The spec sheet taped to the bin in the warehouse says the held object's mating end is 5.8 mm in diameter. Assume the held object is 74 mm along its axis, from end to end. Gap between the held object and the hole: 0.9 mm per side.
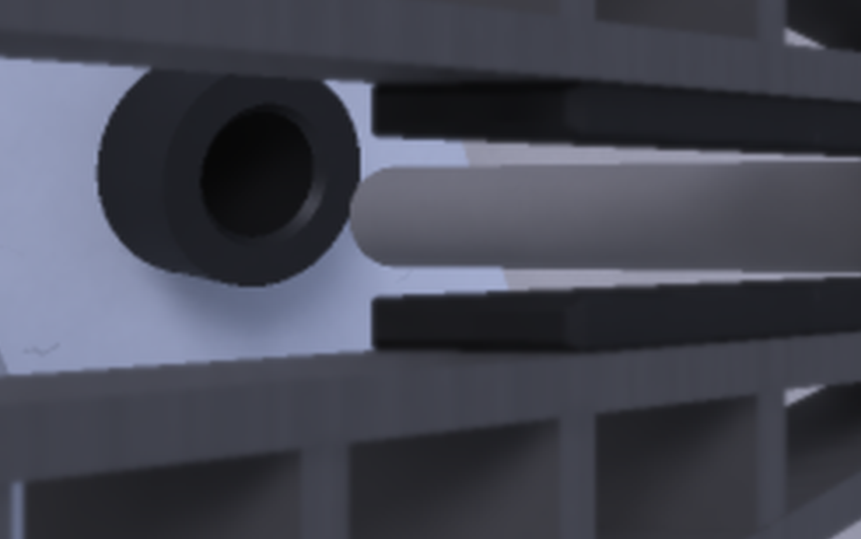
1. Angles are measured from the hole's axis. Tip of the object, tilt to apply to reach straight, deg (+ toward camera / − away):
7.3°
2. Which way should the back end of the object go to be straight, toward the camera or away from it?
Away from the camera, by 7.3°.
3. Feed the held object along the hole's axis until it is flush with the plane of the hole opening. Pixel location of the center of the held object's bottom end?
(263, 191)
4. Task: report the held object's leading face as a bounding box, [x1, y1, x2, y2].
[352, 176, 424, 257]
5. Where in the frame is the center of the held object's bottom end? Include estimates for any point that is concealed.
(388, 217)
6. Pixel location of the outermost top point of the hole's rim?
(280, 113)
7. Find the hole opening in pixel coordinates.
(265, 175)
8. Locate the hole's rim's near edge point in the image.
(210, 164)
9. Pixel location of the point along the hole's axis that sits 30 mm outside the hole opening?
(642, 250)
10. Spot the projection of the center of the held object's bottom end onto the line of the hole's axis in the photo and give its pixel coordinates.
(390, 200)
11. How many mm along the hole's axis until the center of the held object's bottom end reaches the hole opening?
10.5 mm
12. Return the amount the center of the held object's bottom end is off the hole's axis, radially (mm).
1.0
